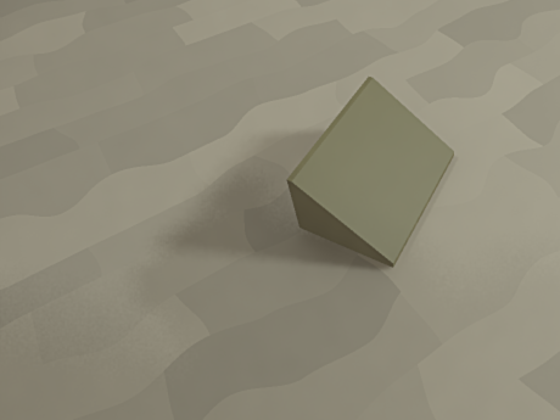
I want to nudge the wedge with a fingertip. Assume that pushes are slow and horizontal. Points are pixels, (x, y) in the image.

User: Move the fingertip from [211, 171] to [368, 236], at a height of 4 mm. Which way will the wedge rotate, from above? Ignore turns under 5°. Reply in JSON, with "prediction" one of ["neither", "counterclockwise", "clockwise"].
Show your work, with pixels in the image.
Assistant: In the image, it goes mostly right.
The center of mass is at [368, 169]. Projected to the push's height, it's at [368, 178].
The push's line passes below the center of mass.
Pushing right, below the center of mass, turns it counterclockwise.
Answer: {"prediction": "counterclockwise"}
